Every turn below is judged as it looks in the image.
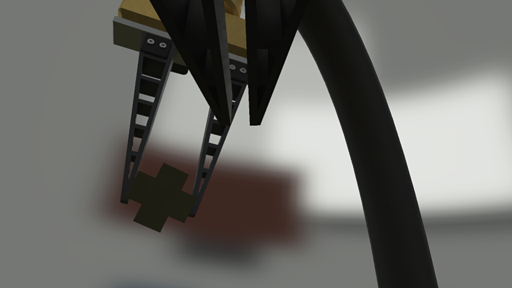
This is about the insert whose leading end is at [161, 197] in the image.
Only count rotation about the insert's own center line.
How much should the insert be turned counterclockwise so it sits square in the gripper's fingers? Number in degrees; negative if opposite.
12
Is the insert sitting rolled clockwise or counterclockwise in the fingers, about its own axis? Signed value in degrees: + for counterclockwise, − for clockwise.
-12
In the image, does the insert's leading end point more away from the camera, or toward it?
Toward
